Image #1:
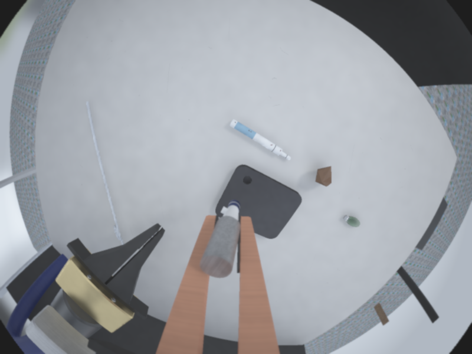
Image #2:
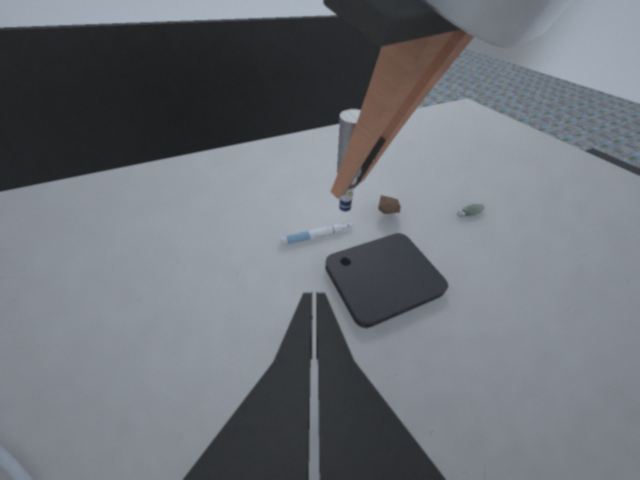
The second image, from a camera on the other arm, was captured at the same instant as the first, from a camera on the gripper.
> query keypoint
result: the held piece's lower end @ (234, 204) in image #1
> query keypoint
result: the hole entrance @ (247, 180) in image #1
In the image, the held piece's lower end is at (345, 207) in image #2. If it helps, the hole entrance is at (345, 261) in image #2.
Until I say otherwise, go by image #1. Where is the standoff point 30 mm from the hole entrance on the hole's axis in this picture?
(247, 190)

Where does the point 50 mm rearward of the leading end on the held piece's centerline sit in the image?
(221, 247)

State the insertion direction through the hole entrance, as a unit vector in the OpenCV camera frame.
[0.06, -0.31, 0.95]

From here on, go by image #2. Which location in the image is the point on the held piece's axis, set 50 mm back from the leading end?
(351, 141)

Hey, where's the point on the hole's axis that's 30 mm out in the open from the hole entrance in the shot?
(349, 238)

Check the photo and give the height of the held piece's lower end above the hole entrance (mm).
67.9 mm

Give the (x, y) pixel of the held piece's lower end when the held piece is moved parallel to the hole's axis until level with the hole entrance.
(336, 266)

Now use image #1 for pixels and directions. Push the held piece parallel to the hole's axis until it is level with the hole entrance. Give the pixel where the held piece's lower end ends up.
(238, 177)

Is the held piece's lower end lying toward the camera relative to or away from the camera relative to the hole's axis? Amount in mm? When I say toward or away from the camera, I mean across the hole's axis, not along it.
Toward, 2.5 mm

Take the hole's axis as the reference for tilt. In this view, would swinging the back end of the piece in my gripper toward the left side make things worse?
Yes

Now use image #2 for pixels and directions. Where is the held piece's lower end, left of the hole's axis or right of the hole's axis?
Left

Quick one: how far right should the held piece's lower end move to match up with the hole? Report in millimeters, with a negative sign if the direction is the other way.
7.3
